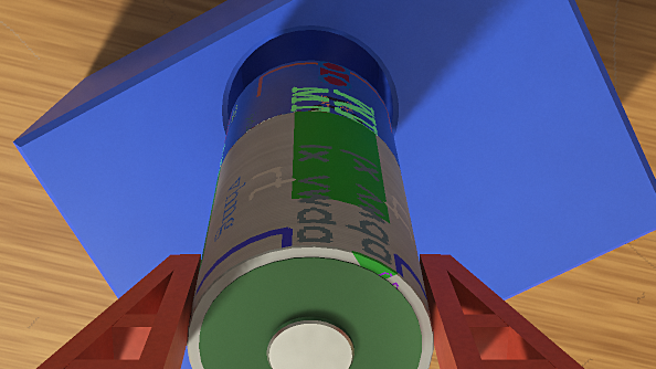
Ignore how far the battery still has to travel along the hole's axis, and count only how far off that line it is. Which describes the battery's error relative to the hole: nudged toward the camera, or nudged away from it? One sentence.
It's nudged away from the camera.
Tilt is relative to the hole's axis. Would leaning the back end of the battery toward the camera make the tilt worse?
No
